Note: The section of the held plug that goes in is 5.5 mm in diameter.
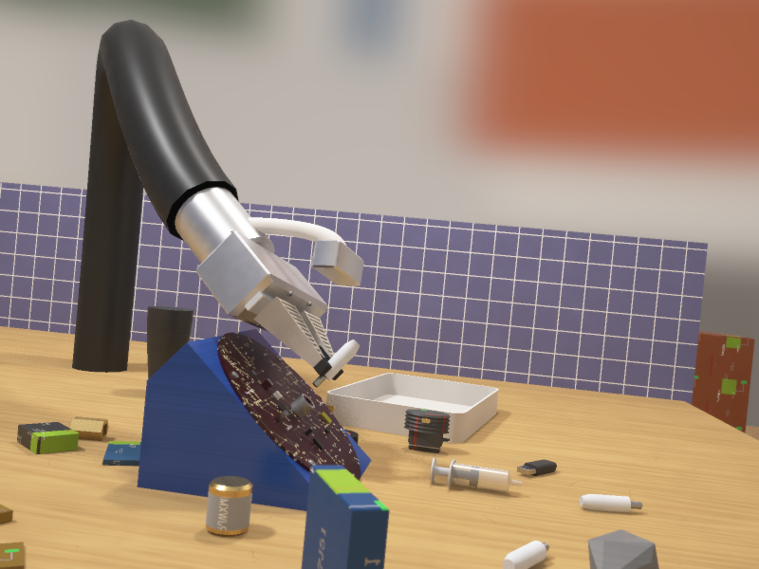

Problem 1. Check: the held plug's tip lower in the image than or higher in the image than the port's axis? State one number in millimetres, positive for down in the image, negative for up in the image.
-5.4
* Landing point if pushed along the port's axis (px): [304, 395]
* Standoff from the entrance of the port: 11.4 mm
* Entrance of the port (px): [308, 400]

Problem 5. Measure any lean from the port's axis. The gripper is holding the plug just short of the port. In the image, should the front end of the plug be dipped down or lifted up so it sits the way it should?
up
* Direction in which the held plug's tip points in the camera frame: [-0.68, 0.69, -0.24]
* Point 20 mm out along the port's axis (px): [326, 383]

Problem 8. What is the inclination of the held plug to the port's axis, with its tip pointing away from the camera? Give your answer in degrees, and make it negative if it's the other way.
-20
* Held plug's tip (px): [314, 385]
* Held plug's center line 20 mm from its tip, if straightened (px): [332, 368]

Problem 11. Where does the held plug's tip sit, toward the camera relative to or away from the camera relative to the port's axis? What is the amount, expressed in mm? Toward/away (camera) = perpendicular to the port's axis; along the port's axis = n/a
Hard to tell from this view: somewhere between 8.0 mm toward and 4.0 mm away. I'd look again from closer, or from another side.
